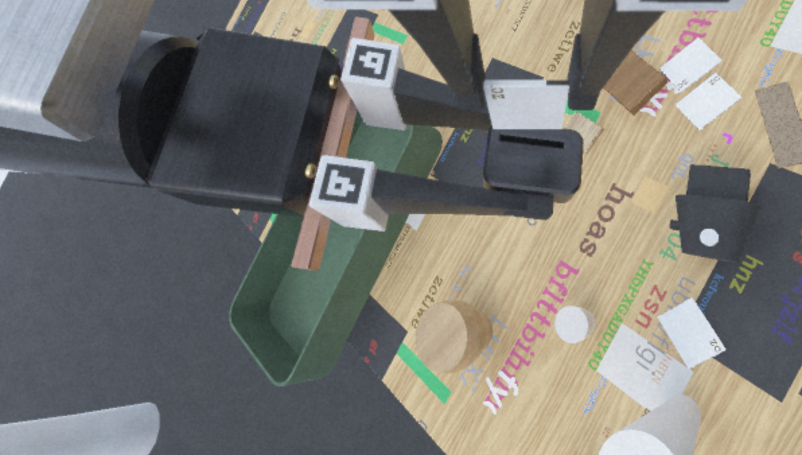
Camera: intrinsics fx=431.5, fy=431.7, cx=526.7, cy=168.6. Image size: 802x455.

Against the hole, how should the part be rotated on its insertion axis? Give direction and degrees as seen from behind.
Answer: Clockwise 6°
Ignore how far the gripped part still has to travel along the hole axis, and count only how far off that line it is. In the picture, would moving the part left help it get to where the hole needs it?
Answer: No
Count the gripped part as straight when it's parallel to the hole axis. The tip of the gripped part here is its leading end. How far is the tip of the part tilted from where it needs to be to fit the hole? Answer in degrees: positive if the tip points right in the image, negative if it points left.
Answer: +5°
